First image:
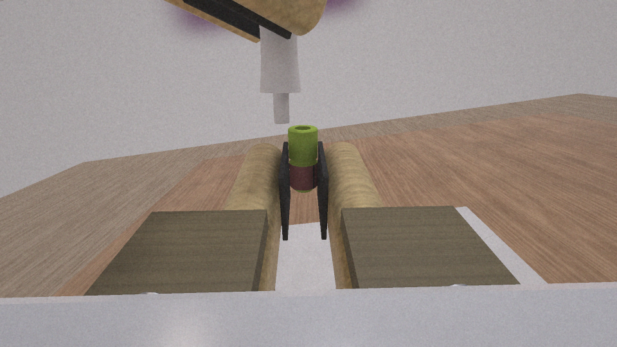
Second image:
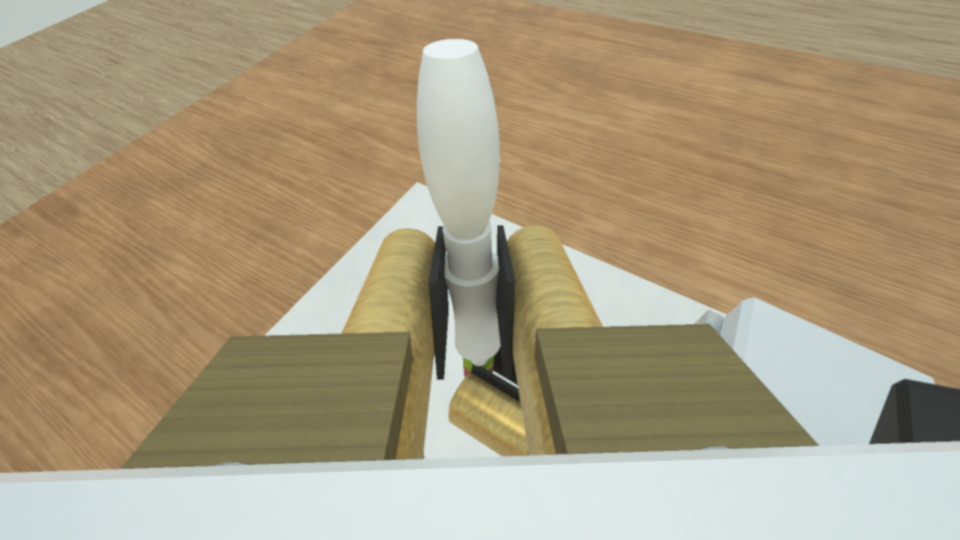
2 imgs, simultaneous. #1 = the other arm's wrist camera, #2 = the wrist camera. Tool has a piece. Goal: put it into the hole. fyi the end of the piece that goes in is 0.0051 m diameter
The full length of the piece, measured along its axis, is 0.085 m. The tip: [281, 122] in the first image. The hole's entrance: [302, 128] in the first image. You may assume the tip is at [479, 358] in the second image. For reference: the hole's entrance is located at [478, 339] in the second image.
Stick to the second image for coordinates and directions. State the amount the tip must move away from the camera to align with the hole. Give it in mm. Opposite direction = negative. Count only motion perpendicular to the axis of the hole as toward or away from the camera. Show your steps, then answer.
The second image: tip at [479, 358], hole at [478, 339]
The first image: tip at [281, 122], hole at [302, 128]
Let g be the gap along the axis, d the offset away from the second image's camera, and s the offset to the right in the second image
s ≈ 0.4 mm
In the second image it looks -5.6 mm out along the axis: 0.52 g + 0.86 d = -5.6
In the first image it looks 1.8 mm out along the axis: 0.97 g + 0.12 d - 0.2 s = 1.8
Solving: g = 3.0 mm, d = -8.3 mm
Answer: 8.3
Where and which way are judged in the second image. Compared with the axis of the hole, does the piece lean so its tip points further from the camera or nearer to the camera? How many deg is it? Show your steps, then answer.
If it were straight, the piece would be seen about 29° from end-on
It's seen about 31° from end-on
Its back end leans 31 - 29 = 2° further from the camera, so its tip points nearer to the camera
Answer: nearer, 2°
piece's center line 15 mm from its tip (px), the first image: [280, 74]
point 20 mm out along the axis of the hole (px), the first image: [301, 66]
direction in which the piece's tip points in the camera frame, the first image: [0.00, 0.94, 0.34]
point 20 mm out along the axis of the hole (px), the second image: [477, 302]
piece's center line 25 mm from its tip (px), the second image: [474, 307]
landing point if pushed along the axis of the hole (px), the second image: [479, 363]
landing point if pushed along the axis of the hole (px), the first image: [282, 131]
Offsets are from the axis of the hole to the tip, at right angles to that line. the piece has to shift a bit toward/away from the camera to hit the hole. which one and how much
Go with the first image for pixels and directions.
away, 4.3 mm
